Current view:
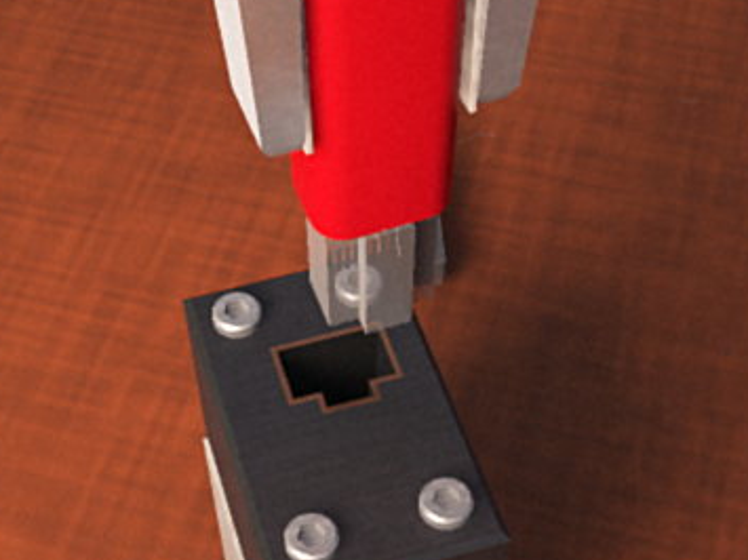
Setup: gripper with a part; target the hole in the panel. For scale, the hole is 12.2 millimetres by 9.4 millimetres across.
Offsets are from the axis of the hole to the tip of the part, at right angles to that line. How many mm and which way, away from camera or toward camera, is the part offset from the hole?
1 mm away from the camera.

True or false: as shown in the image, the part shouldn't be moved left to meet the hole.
False
